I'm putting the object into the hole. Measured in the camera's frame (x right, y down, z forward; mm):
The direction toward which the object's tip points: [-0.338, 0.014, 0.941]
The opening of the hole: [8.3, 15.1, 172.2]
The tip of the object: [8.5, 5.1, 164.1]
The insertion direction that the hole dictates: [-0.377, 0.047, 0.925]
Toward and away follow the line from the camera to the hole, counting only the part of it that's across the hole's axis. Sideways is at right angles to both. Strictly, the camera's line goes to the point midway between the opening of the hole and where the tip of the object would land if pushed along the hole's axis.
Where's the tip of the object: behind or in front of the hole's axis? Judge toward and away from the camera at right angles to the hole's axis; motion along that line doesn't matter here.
in front
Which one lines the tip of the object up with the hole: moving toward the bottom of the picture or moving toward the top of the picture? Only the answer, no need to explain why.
down
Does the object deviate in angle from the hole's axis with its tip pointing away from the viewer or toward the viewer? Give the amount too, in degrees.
2° away
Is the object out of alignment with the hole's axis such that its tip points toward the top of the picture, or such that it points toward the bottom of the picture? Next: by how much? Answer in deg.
2° up
